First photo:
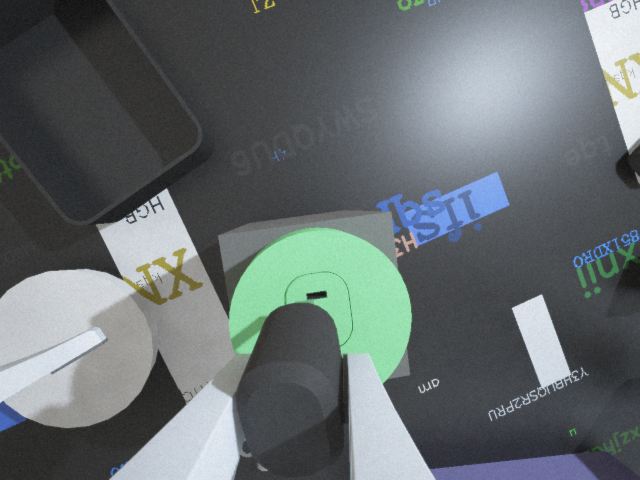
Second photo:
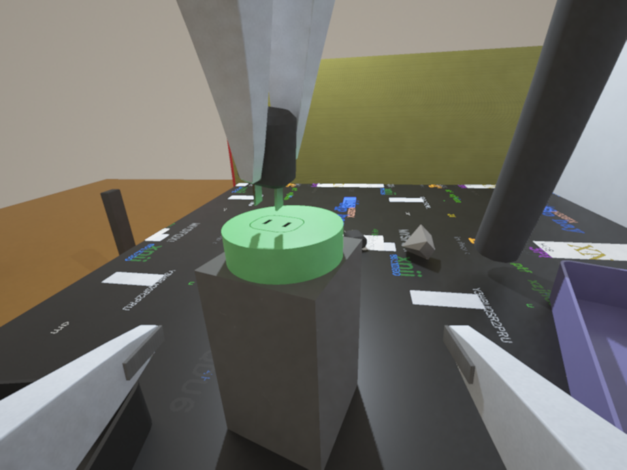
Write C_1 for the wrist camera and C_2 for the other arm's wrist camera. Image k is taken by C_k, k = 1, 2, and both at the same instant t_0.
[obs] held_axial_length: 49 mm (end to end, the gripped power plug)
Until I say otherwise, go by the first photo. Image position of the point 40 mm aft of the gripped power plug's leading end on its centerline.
(293, 402)
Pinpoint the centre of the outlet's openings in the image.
(319, 312)
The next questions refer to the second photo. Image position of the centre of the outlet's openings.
(277, 223)
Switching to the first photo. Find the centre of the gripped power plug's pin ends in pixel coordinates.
(308, 319)
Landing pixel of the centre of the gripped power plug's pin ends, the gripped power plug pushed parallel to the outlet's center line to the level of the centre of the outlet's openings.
(306, 310)
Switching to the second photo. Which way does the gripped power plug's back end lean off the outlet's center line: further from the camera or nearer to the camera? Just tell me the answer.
nearer
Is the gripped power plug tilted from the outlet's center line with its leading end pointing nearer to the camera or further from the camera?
further
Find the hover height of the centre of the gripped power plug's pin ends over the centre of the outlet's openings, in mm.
11 mm
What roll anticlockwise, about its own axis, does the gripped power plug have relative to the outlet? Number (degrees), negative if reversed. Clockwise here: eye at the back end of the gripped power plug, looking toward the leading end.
+3
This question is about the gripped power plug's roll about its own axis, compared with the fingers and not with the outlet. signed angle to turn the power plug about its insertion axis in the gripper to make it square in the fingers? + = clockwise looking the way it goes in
+8°
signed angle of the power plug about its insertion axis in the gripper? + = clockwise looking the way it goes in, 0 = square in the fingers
-8°
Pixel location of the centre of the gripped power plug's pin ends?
(268, 206)
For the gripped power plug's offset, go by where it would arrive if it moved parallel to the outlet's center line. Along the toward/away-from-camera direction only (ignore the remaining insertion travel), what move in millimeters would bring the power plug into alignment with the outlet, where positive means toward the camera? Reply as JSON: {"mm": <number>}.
{"mm": -3}
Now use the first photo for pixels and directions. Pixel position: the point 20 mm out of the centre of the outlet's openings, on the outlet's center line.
(324, 330)
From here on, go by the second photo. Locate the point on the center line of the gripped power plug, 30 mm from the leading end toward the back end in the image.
(266, 151)
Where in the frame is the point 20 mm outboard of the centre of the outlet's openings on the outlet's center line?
(274, 188)
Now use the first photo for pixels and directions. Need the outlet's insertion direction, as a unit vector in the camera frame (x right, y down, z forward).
[-0.09, -0.08, 0.99]
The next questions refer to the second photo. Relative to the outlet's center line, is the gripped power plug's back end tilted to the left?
no
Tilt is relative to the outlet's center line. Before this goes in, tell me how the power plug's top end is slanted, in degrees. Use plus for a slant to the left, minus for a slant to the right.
-3°
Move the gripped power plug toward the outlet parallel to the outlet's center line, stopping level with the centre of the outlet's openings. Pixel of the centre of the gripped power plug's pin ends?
(270, 225)
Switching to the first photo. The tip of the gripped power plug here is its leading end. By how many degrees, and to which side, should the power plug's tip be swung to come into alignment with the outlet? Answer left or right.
10 degrees, left
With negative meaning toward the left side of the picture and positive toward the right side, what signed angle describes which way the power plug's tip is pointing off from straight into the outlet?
+10°
